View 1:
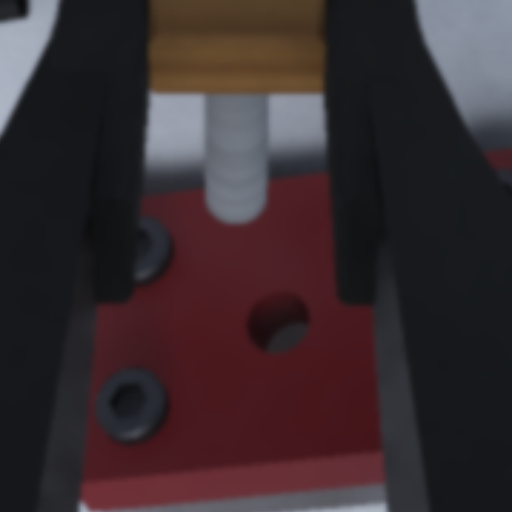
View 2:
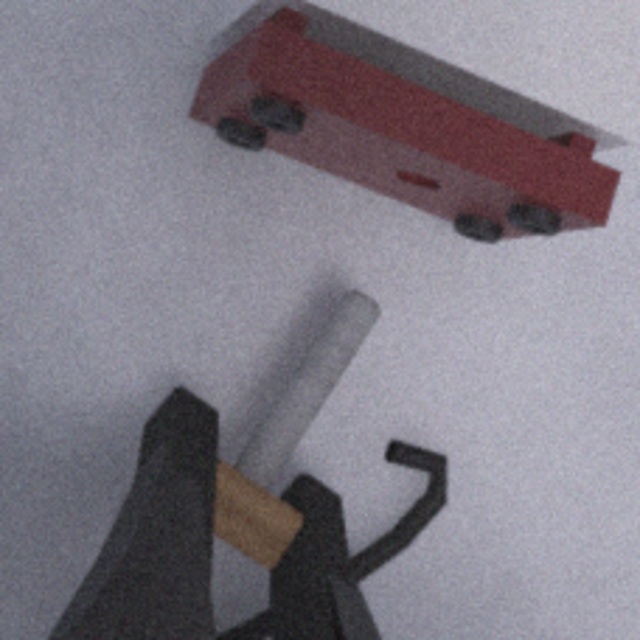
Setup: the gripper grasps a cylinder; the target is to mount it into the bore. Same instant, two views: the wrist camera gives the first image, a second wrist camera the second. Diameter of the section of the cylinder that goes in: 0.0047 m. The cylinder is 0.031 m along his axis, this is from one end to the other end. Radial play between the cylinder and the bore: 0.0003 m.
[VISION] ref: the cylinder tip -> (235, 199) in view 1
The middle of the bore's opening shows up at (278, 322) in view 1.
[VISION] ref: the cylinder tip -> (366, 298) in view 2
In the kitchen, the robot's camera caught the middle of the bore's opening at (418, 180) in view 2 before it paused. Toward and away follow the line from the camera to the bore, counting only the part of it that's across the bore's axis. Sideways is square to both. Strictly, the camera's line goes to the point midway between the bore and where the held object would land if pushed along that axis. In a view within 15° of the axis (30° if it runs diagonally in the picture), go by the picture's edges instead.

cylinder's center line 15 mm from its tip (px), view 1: (236, 97)
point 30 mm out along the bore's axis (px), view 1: (171, 139)
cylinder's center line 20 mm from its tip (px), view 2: (270, 448)
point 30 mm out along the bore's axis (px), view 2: (336, 438)
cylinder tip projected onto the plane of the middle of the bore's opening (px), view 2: (402, 183)
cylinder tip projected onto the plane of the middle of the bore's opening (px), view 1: (281, 279)

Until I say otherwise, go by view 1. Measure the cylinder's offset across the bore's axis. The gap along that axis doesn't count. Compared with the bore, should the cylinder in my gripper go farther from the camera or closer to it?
It should go closer to the camera.

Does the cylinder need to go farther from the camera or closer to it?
Closer to the camera, by 3 mm.

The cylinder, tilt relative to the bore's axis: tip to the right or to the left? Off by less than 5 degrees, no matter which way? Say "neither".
left

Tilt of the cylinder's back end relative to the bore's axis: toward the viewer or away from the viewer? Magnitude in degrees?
7 degrees toward

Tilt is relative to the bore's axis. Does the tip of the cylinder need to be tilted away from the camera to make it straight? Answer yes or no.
no

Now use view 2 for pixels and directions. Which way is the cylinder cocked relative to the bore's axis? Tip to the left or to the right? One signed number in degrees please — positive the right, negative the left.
15

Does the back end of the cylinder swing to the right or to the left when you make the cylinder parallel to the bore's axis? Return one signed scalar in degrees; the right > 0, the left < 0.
15
